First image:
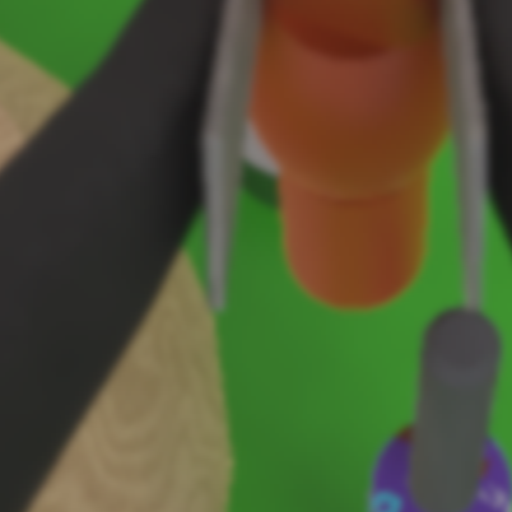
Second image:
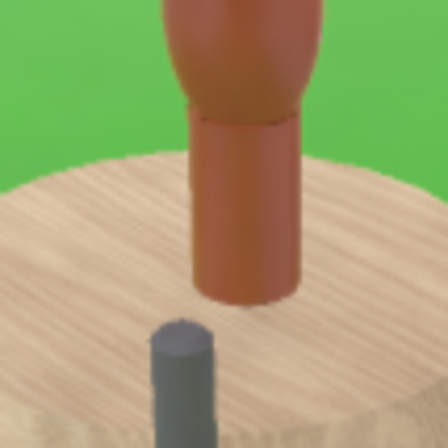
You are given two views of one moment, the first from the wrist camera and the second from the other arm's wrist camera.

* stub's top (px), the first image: [462, 341]
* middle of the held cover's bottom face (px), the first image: [355, 242]
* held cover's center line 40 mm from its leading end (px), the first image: [351, 7]
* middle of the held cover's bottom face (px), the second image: [246, 282]
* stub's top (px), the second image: [181, 329]
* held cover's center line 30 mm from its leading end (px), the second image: [243, 21]
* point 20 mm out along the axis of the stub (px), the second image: [174, 157]
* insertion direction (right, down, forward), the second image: [-0.03, 0.81, 0.58]
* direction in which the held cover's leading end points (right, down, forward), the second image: [-0.03, 0.82, 0.57]
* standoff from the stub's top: 0.2 mm
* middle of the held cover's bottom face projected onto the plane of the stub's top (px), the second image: [246, 284]
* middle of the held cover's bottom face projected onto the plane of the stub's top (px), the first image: [355, 244]
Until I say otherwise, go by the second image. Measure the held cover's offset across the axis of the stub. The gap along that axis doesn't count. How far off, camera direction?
9.9 mm too far from the camera.
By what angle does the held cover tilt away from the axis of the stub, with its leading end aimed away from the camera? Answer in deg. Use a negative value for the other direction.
-1
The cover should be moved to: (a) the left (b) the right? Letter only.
a
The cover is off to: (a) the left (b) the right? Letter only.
b
